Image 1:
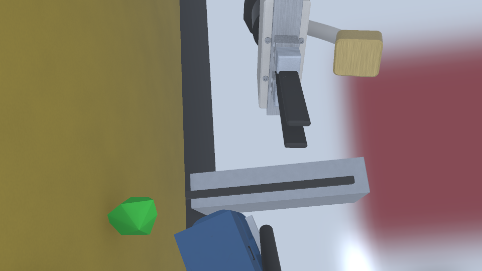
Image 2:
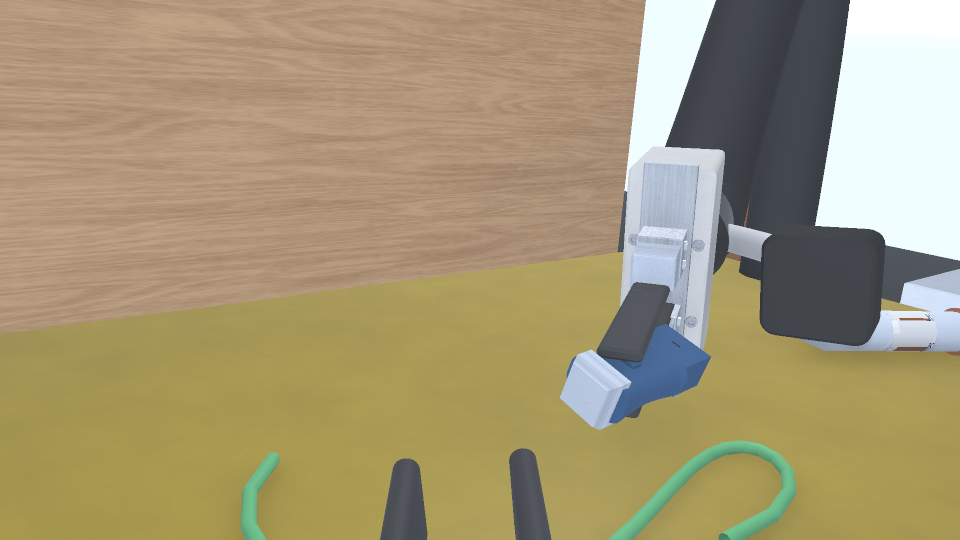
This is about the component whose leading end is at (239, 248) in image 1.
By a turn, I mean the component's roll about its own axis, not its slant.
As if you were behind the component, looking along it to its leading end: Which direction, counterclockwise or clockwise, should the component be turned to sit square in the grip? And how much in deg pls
18 deg clockwise
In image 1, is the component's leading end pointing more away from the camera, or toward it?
away
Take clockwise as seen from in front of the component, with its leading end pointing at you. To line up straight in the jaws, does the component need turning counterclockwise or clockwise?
counterclockwise
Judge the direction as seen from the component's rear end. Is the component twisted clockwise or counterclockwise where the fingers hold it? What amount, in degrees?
18 deg counterclockwise
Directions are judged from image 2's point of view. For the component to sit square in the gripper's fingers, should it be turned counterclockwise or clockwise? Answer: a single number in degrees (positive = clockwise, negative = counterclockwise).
-18
